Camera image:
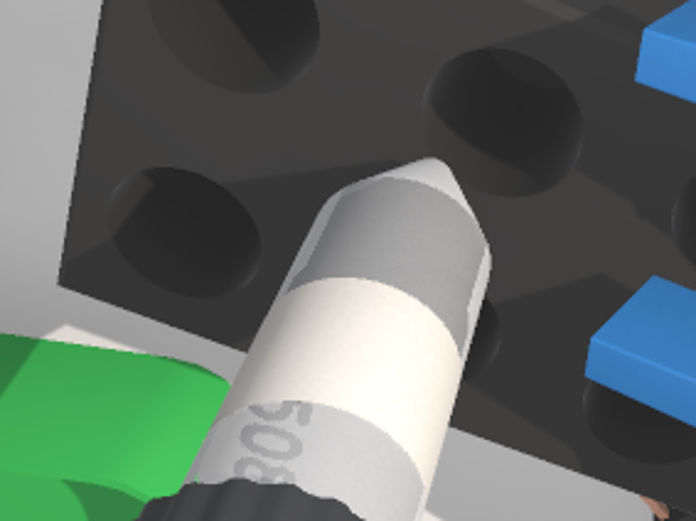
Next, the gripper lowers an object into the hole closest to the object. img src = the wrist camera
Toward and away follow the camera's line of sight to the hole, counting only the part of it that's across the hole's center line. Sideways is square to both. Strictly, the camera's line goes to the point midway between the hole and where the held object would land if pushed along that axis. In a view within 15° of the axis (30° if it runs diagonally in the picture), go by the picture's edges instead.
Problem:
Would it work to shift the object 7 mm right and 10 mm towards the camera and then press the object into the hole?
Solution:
No. Tilt the object's back end 3° left, pivoting on its leading end. Then make that move, and slide it straight in.
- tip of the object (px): [432, 175]
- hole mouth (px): [502, 125]
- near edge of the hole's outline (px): [534, 59]
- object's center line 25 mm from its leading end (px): [399, 260]
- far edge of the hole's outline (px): [472, 187]
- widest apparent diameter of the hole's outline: 168 px
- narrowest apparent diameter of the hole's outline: 143 px
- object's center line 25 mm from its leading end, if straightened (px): [391, 256]
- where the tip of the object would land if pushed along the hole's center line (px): [444, 152]
